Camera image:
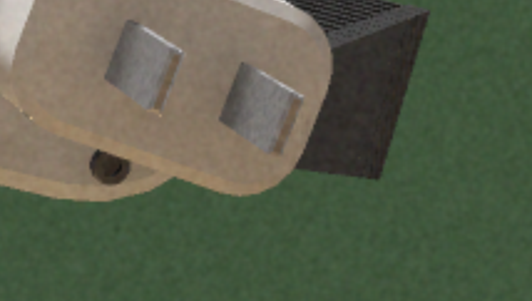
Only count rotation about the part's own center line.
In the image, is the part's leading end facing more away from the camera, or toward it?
Toward
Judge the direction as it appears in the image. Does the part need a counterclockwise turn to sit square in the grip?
Yes
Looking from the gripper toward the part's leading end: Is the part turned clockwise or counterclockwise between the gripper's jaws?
Counterclockwise
